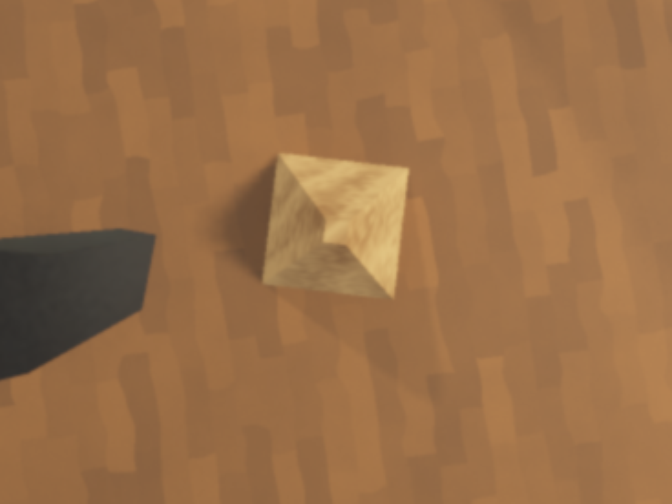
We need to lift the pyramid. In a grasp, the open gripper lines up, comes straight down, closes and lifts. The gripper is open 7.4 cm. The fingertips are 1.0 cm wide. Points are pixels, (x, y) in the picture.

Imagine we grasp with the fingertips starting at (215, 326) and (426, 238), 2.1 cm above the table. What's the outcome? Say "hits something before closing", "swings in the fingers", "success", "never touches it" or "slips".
slips
